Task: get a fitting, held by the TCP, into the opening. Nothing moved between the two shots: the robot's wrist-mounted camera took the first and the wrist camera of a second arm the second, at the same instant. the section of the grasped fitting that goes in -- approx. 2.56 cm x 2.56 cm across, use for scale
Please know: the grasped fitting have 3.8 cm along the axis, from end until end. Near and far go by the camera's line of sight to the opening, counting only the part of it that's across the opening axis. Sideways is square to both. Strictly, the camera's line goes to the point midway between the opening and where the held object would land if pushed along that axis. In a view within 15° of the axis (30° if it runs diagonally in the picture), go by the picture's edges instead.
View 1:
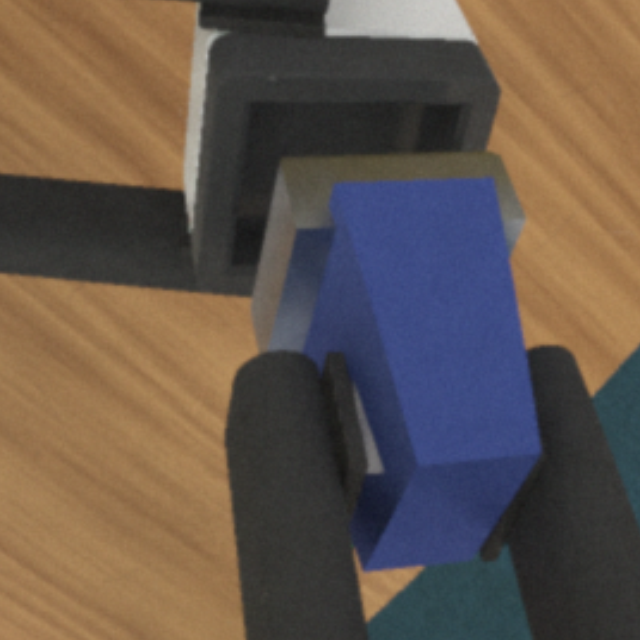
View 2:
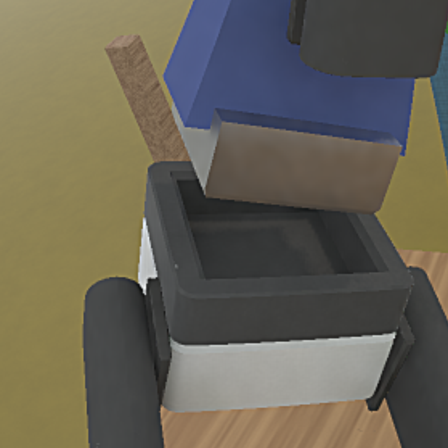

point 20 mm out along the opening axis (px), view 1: (375, 306)
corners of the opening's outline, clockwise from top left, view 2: (176, 174), (326, 172), (381, 267), (206, 274)
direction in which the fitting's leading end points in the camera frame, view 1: [-0.04, -0.73, 0.68]
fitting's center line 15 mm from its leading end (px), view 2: (294, 67)
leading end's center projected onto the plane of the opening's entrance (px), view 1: (354, 180)
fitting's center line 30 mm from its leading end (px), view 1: (429, 446)
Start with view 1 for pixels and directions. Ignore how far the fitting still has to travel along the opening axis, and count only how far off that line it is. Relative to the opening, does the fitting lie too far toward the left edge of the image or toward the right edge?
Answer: It lies too far toward the right edge.
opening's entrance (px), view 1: (344, 193)
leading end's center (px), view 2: (268, 164)
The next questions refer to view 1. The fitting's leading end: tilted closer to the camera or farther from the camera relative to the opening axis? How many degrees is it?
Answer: closer, 8°
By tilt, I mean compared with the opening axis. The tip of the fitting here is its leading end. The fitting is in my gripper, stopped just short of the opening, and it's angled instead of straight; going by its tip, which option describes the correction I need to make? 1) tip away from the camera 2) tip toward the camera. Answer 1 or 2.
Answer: 1
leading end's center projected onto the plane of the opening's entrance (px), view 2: (259, 214)
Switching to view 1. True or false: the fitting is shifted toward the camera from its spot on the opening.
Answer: True
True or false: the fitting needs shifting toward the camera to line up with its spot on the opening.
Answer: False
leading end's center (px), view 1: (368, 227)
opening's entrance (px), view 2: (273, 218)
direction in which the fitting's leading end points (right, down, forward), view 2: [-0.14, 0.89, 0.44]
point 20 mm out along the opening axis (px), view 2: (294, 97)
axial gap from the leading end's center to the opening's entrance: 8.9 mm
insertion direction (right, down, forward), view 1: [0.01, -0.63, 0.77]
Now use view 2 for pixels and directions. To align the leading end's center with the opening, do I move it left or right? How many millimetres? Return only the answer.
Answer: right, 2.2 mm
